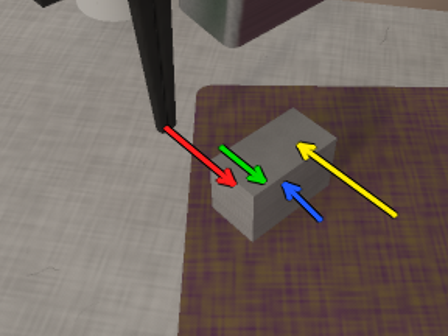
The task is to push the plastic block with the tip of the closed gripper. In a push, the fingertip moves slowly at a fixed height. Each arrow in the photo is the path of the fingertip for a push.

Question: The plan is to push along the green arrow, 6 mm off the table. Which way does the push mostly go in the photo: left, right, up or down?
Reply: right

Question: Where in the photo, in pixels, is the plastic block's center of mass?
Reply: [273, 173]

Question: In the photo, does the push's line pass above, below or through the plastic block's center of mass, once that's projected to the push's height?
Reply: Through it

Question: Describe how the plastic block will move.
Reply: It slides along with almost no turn.
